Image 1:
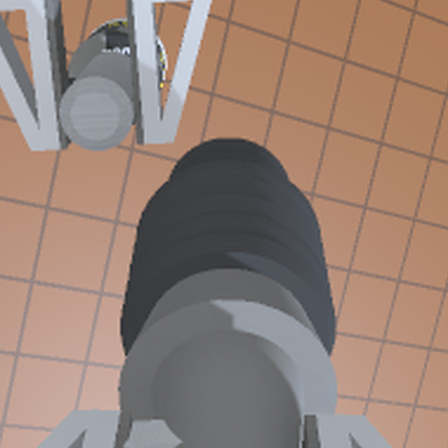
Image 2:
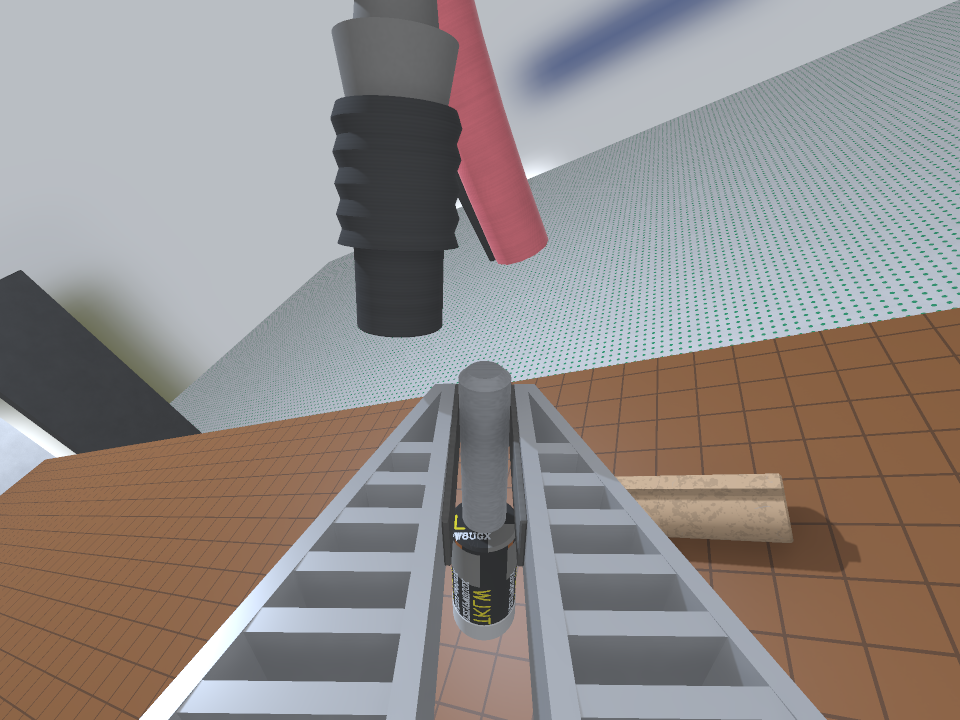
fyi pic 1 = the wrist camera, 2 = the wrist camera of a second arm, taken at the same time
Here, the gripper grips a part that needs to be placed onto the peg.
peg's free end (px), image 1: [95, 116]
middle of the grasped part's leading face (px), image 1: [228, 197]
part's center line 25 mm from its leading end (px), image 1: [228, 285]
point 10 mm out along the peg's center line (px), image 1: [88, 128]
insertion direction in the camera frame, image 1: [-0.04, -0.36, 0.93]
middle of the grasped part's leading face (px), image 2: [400, 325]
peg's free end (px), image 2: [484, 369]
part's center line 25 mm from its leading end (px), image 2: [398, 189]
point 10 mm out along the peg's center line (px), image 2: [484, 318]
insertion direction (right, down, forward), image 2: [0.00, 0.87, 0.49]
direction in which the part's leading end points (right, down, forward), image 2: [-0.05, 0.94, 0.34]
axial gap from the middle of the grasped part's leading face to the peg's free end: 3.5 mm
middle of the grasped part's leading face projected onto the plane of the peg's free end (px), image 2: [402, 341]
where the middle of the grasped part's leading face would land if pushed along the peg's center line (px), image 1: [227, 191]

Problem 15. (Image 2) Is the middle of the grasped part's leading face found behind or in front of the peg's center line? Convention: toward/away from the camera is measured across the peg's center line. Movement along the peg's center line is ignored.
behind

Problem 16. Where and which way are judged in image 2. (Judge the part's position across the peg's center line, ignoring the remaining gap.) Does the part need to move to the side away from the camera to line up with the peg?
No

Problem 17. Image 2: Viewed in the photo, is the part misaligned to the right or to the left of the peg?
Left

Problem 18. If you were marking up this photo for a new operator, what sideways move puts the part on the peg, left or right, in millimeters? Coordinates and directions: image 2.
Right, 15.2 mm

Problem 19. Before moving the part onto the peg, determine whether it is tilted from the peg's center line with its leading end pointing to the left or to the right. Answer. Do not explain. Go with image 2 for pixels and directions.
left

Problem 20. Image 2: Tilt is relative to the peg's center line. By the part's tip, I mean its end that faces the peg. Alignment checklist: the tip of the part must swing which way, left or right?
right

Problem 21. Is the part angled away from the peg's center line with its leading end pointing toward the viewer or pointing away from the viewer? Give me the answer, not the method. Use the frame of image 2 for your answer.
toward

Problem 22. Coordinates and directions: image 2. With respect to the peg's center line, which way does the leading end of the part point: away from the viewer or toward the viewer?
toward
